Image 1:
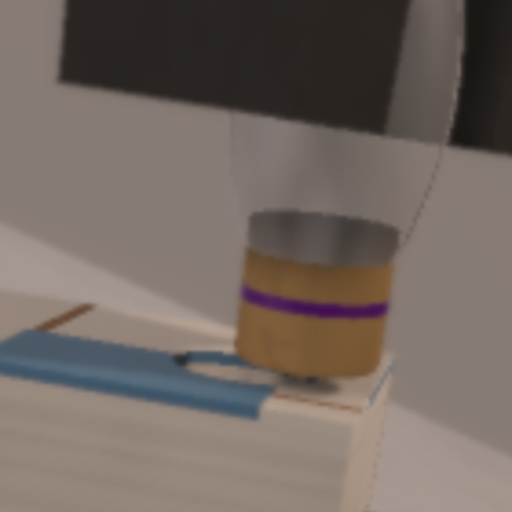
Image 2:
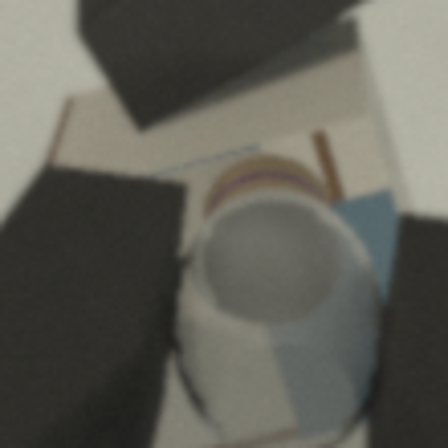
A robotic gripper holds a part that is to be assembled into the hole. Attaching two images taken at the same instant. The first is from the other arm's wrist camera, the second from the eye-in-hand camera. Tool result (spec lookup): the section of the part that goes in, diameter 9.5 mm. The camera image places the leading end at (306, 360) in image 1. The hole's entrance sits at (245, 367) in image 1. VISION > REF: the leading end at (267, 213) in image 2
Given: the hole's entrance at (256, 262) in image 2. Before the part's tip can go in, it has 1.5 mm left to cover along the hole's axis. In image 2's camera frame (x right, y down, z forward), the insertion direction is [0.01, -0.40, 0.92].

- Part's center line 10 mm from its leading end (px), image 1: (326, 205)
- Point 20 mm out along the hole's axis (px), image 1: (290, 59)
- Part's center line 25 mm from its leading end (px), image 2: (282, 373)
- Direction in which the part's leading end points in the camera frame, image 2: [-0.04, -0.41, 0.91]
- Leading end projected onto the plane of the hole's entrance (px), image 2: (267, 205)
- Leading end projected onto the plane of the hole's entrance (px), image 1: (302, 383)
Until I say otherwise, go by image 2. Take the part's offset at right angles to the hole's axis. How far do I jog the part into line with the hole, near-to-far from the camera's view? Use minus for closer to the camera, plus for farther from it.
+4.7 mm
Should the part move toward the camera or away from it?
away
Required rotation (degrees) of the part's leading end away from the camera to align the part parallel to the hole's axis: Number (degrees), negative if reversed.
0.4
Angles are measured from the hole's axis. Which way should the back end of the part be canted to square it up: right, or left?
It should be canted left.
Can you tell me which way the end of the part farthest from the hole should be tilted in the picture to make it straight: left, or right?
Left
